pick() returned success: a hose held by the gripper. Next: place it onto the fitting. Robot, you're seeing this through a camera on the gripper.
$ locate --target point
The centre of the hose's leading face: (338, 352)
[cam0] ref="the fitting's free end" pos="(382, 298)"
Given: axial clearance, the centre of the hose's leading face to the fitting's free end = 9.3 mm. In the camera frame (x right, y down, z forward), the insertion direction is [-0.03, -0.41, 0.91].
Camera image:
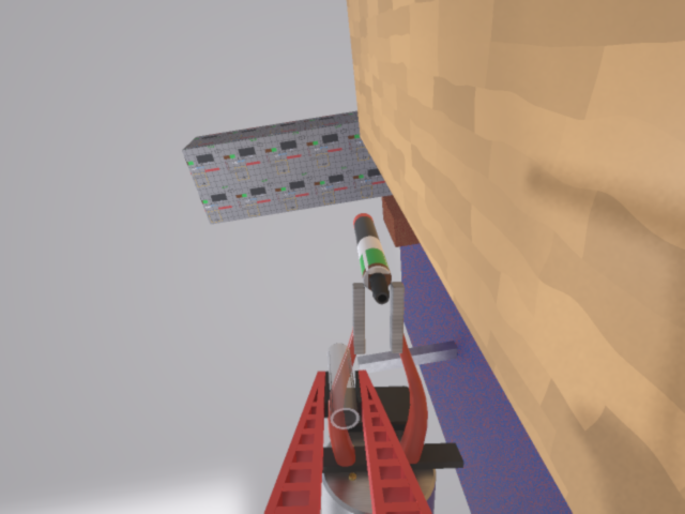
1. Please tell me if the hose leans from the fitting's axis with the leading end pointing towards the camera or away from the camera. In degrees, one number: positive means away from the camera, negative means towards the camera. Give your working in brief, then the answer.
If it were straight, the hose would be seen about 39° from end-on
It's seen about 39° from end-on
Its tail end leans 39 - 39 = 0°
=> 0
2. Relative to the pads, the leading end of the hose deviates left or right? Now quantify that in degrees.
3° left
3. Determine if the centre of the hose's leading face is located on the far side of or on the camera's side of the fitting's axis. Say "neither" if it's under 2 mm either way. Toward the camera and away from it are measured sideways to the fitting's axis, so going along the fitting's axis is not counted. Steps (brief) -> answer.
Leading end at (338, 352), fitting at (382, 298)
Gap along the axis ≈ 9.3 mm
Pushed straight on, it lands at (338, 341)
Its miss has a component of 37.2 px away from the camera
Scale that way ≈ 1.54 px/mm
Offset = 37.2 / 1.54 = 24.2 mm
=> far side
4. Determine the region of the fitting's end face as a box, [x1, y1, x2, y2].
[375, 292, 389, 304]
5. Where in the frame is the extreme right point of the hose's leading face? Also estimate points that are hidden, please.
(349, 350)
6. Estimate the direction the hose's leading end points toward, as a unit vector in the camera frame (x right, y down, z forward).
[-0.07, -0.40, 0.92]
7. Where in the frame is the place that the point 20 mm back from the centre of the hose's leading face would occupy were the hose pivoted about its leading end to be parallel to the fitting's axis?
(339, 379)
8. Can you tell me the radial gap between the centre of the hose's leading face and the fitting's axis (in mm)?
35.8
